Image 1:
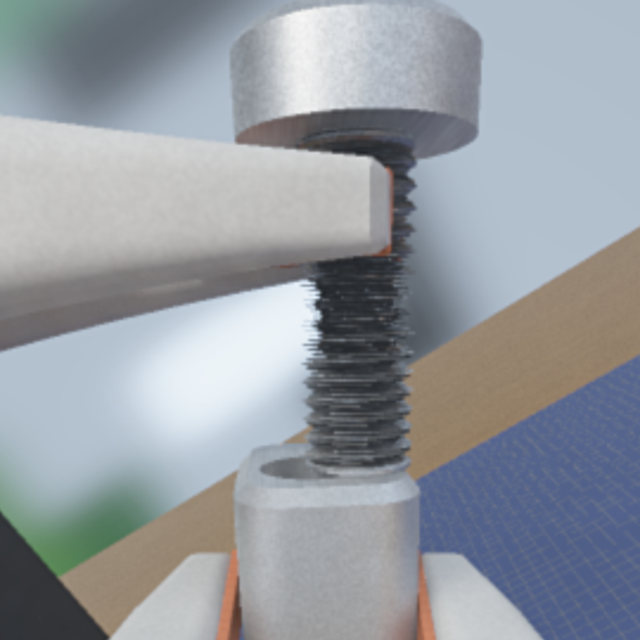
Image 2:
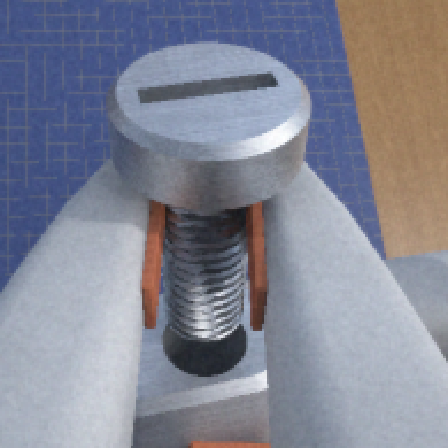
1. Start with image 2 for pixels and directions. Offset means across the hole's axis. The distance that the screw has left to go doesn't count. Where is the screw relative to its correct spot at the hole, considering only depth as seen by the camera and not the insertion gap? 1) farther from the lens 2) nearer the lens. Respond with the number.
1

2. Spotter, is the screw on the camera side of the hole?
No
